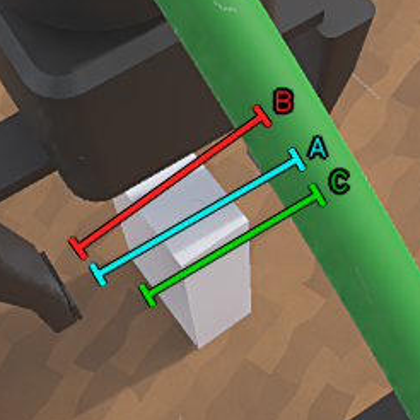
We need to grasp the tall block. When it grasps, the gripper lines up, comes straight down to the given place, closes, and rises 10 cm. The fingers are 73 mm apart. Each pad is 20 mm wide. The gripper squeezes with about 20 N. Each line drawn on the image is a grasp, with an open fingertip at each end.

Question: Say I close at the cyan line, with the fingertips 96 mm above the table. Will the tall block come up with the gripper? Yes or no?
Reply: No
